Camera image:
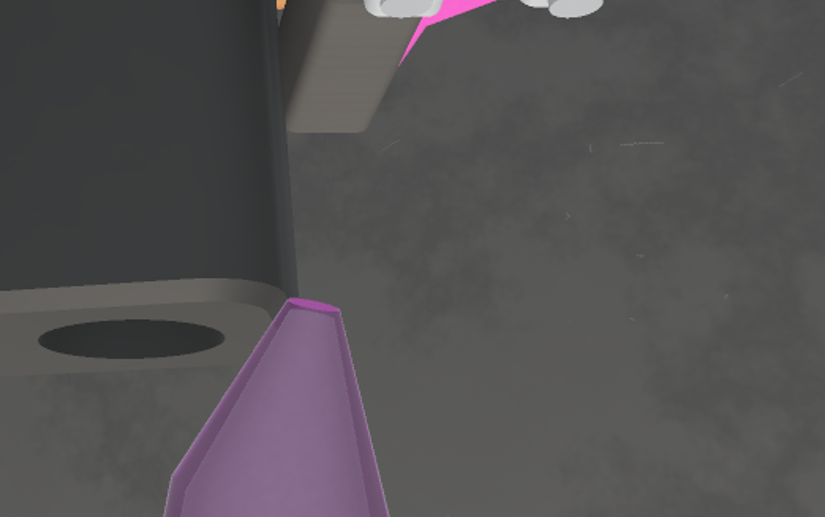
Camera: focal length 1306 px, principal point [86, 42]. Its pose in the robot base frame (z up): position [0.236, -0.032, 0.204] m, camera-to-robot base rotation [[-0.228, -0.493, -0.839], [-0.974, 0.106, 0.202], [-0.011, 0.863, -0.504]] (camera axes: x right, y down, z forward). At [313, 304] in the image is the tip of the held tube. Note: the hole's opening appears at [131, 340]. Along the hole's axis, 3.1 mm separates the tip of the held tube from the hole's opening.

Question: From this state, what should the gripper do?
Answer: Swing the held tube's back end 14° to the right and 5° toward the viewer, pivoting on its tip. Shift the held tube 16 mm to the left and 26 mm away from the viewer. Then slide it straight in.
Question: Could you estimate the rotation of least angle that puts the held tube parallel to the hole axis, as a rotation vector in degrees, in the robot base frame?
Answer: [14, 3, 1]
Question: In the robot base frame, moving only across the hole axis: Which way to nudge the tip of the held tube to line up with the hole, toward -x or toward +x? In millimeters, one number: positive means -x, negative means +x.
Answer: 24
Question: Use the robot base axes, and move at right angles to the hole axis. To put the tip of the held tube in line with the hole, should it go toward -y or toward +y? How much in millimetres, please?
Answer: +y, 19 mm
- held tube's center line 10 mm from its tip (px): [291, 433]
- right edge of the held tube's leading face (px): [339, 310]
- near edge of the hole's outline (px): [124, 319]
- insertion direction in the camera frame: [-0.01, -0.91, 0.42]
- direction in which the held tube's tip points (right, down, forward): [0.22, -0.93, 0.31]
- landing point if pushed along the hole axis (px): [310, 266]
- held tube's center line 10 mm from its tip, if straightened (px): [323, 435]
